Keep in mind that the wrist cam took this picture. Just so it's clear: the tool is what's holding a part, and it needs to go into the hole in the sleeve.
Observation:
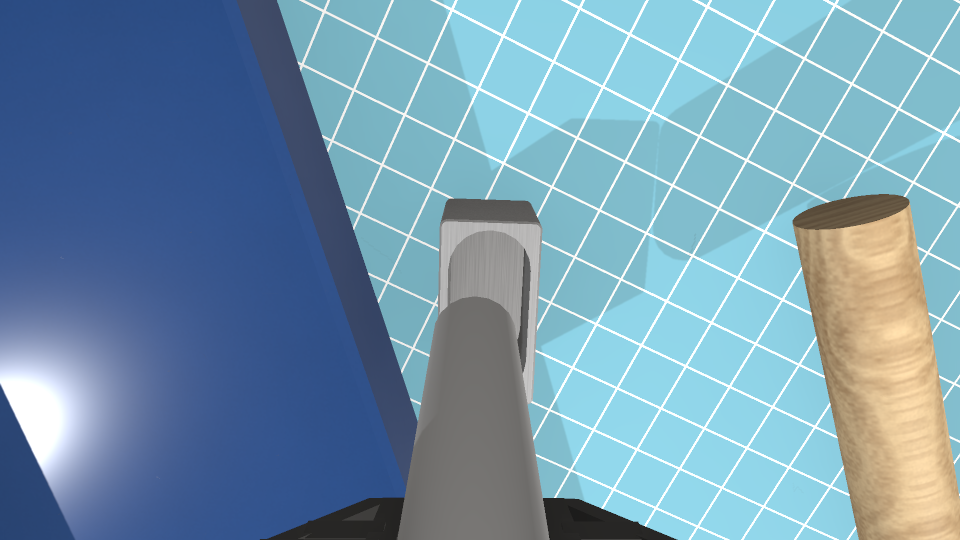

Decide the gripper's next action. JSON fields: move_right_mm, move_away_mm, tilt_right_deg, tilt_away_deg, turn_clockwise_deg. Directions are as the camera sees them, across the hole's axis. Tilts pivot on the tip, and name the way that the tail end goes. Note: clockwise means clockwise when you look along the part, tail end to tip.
{"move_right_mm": 2.8, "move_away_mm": -6.9, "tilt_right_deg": 0, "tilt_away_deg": 0, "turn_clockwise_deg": 2}
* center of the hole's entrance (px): x=487, y=315
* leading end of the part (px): x=474, y=385
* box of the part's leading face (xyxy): [433, 297, 516, 468]
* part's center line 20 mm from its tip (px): x=474, y=437
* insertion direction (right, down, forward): [0.00, -0.24, 0.97]
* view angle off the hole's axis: 18 degrees
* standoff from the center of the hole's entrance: 20 mm
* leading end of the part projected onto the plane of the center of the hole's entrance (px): x=474, y=348
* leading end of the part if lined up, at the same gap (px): x=489, y=349
